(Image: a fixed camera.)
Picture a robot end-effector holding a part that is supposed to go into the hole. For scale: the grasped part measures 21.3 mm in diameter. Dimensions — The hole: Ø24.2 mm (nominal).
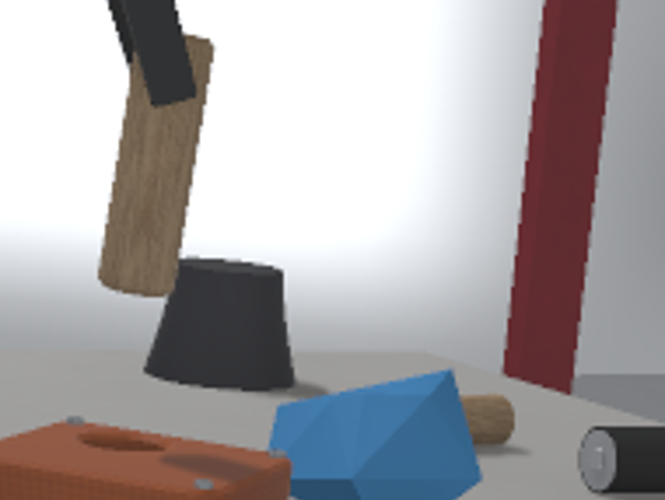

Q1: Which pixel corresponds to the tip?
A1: (134, 290)

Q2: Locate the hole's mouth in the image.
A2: (124, 441)

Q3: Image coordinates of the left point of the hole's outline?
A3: (81, 438)

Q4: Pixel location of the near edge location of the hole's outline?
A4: (123, 449)

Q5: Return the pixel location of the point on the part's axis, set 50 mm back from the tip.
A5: (164, 113)

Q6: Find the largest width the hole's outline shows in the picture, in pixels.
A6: 87 px

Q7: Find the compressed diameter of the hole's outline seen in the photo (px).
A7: 16 px

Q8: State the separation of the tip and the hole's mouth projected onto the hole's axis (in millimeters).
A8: 42.6 mm

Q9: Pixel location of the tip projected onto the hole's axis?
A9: (135, 292)

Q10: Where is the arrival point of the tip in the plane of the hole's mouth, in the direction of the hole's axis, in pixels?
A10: (123, 439)

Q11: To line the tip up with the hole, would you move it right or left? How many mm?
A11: Right, 0.3 mm

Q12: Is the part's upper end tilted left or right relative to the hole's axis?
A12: Right

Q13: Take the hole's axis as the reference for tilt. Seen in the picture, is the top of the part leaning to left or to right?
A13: right

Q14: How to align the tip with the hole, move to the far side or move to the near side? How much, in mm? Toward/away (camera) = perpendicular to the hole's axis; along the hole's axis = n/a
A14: Can't tell exactly from this view: somewhere between 12.0 mm to the near side and 10.0 mm to the far side. A closer look or another angle would help.

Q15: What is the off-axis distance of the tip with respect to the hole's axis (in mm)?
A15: 2.9 mm
